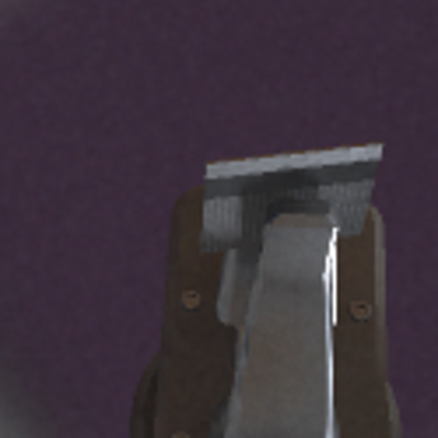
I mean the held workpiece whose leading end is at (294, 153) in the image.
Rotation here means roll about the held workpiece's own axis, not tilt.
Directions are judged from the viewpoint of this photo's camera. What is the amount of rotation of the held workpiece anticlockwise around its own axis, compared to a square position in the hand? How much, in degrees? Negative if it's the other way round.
12
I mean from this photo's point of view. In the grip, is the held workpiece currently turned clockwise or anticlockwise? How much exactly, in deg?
anticlockwise, 12°
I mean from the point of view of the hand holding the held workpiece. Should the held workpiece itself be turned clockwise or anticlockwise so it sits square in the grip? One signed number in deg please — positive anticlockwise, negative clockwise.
12
